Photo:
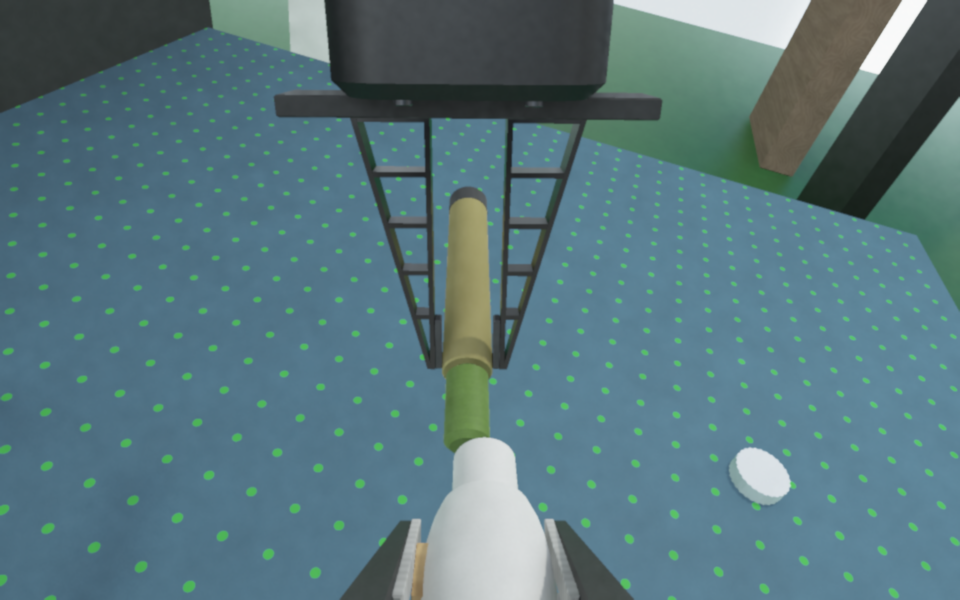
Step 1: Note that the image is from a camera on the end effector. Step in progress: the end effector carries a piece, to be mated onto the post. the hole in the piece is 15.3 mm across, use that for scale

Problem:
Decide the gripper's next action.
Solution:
Tilt the piece's back end 16 degrees to the far side, pivoting on its leading end. Shift the piece 5.5 mm left. Then slide it straight on.
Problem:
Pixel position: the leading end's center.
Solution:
(484, 460)
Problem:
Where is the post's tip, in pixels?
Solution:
(466, 447)
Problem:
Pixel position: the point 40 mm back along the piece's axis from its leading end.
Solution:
(487, 577)
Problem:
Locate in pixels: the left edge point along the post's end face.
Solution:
(449, 447)
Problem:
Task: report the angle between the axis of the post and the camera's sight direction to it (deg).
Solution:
59 degrees
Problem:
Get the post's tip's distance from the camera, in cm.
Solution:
18.4 cm
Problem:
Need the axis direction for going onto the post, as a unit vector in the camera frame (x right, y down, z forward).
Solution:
[0.00, -0.69, 0.73]
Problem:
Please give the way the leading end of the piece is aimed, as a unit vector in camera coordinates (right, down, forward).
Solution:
[0.00, -0.45, 0.89]
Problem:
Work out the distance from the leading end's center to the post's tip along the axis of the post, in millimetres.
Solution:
4.5 mm
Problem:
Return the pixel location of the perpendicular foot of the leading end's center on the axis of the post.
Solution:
(466, 460)
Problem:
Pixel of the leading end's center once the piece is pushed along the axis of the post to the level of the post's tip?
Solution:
(484, 447)
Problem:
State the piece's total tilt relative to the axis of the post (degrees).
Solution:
16 degrees
